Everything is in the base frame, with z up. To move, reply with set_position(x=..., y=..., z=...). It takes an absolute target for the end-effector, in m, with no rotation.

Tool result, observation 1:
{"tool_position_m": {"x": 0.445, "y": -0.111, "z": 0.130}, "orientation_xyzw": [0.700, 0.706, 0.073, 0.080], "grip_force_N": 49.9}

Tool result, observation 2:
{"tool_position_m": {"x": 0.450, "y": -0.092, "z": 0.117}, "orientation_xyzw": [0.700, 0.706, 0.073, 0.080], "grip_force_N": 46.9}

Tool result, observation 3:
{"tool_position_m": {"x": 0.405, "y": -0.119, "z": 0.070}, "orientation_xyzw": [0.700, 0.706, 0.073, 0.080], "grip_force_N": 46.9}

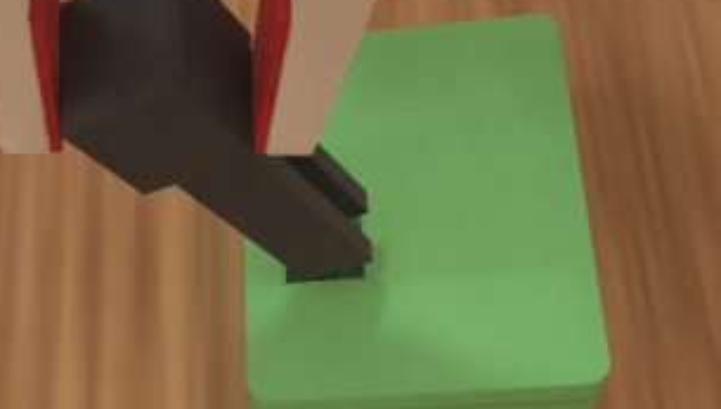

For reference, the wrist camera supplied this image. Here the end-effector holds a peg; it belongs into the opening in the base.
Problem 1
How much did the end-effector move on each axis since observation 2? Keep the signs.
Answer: {"x": -0.045, "y": -0.027, "z": -0.047}

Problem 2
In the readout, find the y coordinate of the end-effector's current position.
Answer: -0.119 m
